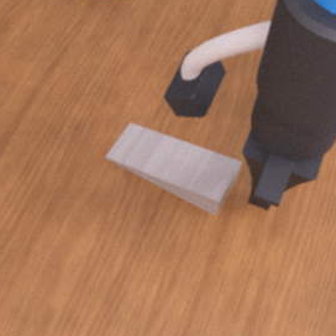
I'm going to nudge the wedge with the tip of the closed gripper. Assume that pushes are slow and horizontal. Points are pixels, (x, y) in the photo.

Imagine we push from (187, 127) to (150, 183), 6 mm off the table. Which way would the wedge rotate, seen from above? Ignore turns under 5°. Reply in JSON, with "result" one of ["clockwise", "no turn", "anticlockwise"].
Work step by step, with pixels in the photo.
In the photo, it goes mostly down.
The center of mass is at (186, 170).
The push's line passes left of the center of mass.
Pushing down, left of the center of mass, turns it counterclockwise.
Answer: {"result": "anticlockwise"}
